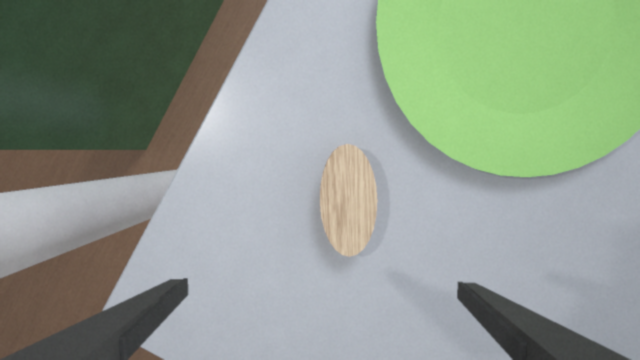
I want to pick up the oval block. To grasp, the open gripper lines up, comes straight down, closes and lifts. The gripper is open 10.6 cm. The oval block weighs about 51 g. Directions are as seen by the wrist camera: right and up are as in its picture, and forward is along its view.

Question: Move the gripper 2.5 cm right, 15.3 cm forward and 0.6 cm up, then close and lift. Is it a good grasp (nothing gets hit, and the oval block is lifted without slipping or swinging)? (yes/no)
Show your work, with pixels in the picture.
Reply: Open fingertips: [289, 219] and [407, 221]
Their height above the table: 1.6 cm
Way in: clear.
The fingers overlap it by 0.6 cm from their tips.
Width at the pads: 4.6 cm
Once gripped, the pads press on it about 10° from head-on.
Weight: about 51 g
Center of mass: [347, 199], 1.9 cm horizontally from the middle of where it's gripped
The pads can hold that.
Answer: yes

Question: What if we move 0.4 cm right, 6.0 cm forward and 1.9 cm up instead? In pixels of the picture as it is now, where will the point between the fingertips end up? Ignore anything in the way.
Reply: [328, 219]

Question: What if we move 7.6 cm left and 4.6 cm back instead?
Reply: [12, 354]

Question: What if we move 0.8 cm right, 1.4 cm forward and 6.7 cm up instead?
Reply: [340, 124]
